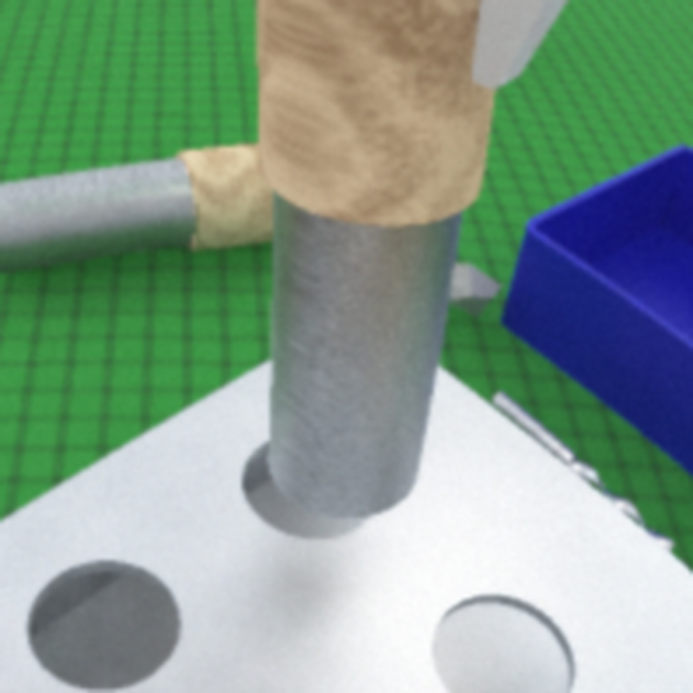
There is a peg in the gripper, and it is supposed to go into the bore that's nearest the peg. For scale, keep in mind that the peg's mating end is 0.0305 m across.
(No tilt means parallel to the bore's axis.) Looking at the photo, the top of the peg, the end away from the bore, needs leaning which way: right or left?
right
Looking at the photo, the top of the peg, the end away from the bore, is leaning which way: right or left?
left
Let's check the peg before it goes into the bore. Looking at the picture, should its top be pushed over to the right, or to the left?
Right
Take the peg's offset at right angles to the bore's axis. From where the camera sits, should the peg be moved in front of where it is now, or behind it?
behind
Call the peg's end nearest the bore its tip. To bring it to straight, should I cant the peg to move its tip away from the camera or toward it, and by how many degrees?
Tip away from the camera, 2°
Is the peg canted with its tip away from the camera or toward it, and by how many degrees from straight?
Tip toward the camera, 2°
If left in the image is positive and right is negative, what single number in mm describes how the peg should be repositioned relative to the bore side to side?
+6.2 mm
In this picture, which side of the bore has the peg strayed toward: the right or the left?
It has strayed toward the right.
